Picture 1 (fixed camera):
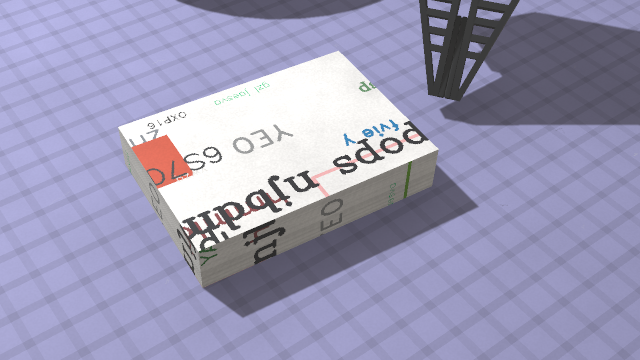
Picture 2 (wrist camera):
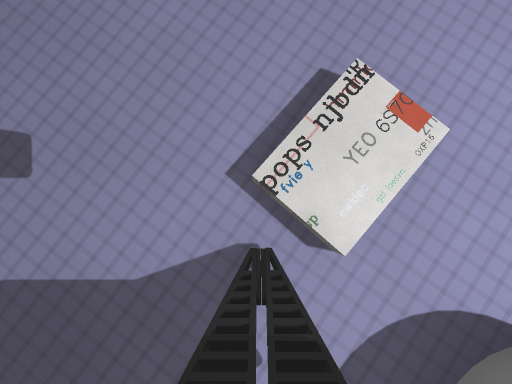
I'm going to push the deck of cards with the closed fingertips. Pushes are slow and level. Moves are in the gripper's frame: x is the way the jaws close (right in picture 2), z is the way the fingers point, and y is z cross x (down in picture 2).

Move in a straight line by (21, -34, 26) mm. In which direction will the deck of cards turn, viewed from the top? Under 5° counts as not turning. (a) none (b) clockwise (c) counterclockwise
b
